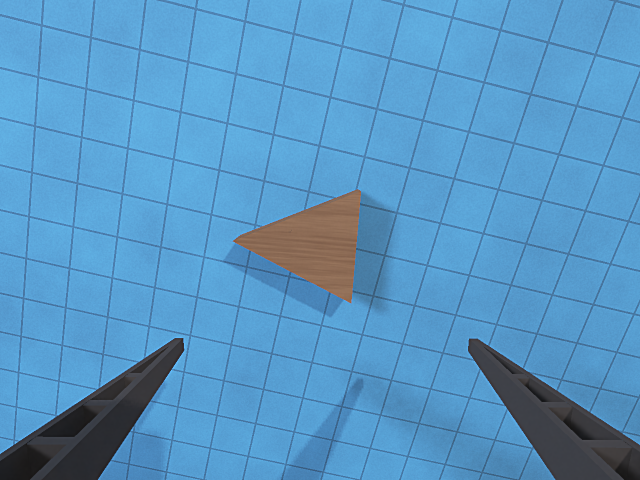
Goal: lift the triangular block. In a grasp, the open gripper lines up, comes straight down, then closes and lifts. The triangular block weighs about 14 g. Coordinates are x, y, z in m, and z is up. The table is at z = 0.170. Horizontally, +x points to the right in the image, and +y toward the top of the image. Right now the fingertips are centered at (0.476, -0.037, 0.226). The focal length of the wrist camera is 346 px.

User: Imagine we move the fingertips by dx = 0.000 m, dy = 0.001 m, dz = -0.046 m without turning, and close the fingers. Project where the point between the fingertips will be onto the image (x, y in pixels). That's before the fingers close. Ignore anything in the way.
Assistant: (326, 296)

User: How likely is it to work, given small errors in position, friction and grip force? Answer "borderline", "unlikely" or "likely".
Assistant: borderline

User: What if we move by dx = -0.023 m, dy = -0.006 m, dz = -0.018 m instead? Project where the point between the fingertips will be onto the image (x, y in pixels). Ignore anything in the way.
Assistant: (268, 335)

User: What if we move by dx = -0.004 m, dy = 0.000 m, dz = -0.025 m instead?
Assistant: (315, 314)

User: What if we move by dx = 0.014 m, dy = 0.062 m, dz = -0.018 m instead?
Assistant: (364, 165)

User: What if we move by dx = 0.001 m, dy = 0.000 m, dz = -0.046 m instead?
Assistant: (326, 297)

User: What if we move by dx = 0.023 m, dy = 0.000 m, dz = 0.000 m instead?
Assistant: (391, 344)

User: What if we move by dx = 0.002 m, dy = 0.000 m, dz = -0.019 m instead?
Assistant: (330, 321)
